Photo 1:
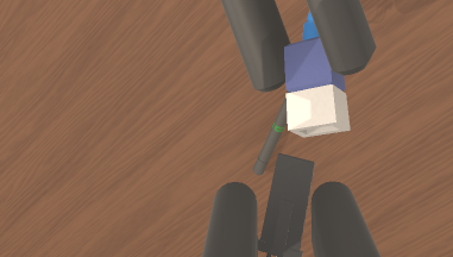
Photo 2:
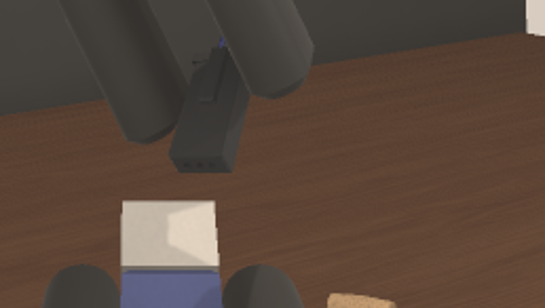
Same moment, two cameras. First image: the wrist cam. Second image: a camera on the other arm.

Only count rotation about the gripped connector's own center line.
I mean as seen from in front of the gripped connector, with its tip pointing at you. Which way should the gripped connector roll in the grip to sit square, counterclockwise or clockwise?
Counterclockwise

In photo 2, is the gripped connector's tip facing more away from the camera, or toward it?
Toward

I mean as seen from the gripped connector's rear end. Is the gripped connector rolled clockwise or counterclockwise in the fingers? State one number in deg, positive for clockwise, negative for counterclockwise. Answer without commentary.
-7
